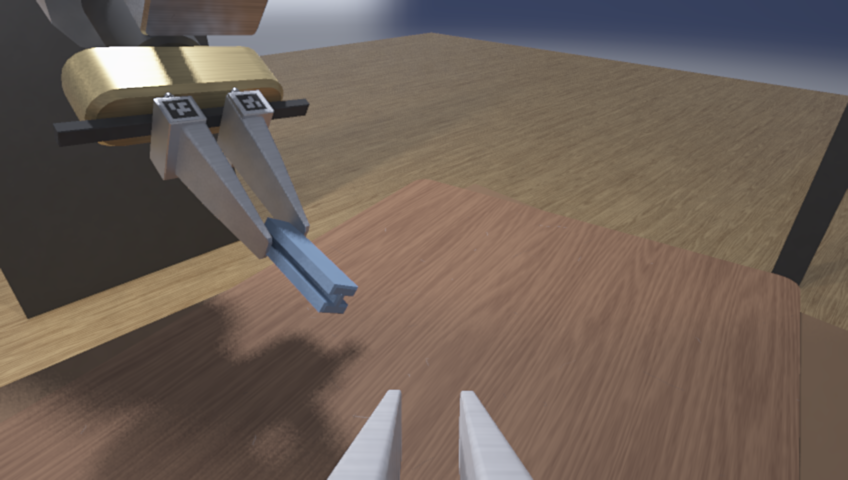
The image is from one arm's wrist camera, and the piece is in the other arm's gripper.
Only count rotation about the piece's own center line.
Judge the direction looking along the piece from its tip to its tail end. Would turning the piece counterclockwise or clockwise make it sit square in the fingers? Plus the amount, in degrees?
Counterclockwise, 27 degrees
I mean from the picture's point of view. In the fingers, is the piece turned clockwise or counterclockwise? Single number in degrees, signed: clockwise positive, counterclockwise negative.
27
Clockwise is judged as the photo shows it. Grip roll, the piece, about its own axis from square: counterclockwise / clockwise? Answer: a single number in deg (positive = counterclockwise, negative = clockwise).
-27
